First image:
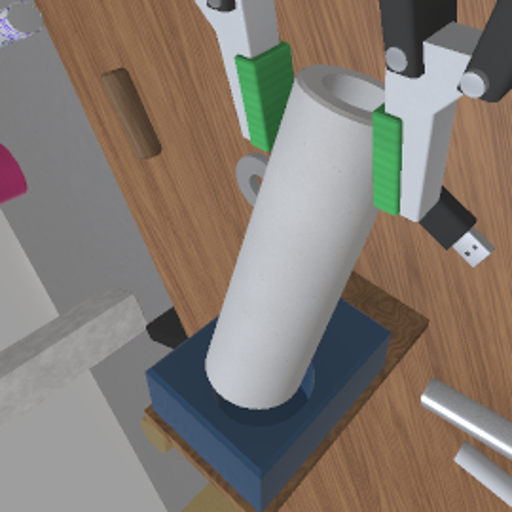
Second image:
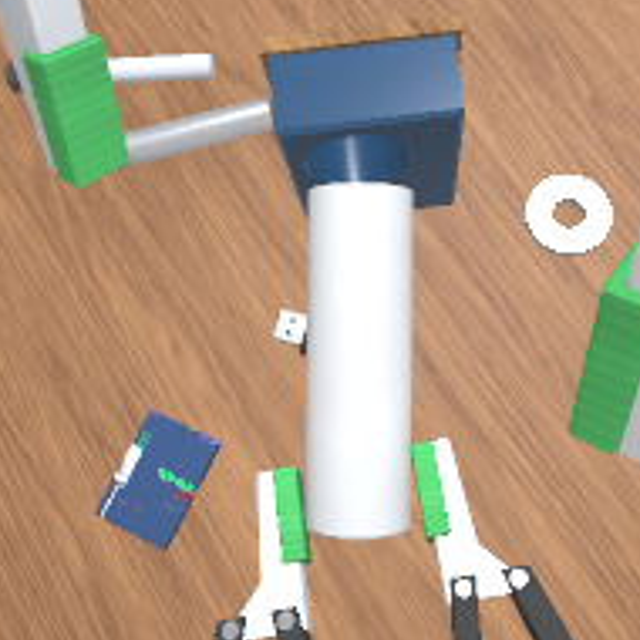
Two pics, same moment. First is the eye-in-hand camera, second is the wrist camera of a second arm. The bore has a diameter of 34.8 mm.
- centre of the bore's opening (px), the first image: [264, 377]
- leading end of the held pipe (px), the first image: [255, 365]
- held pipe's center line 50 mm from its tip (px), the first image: [299, 250]
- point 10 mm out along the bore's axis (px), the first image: [265, 360]
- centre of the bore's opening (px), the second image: [357, 161]
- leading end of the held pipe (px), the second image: [360, 192]
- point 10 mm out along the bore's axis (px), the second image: [360, 190]
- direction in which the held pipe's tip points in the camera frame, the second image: [0.01, -1.00, 0.07]
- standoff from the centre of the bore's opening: 12.5 mm
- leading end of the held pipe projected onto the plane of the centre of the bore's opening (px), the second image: [356, 155]
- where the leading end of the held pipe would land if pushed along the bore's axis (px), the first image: [255, 386]
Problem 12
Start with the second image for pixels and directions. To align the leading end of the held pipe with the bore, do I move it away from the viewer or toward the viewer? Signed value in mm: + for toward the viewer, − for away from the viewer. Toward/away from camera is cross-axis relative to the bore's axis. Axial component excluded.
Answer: -4.3
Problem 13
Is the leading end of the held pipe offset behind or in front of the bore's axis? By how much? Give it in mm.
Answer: in front, 4.3 mm
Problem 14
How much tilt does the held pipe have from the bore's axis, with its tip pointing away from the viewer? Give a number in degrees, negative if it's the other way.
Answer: -14
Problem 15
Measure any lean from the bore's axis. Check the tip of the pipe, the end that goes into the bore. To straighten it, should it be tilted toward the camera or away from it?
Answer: Away from it
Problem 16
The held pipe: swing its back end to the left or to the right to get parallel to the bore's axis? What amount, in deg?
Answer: right, 6°
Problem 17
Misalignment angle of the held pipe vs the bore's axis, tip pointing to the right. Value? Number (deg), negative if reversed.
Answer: 6
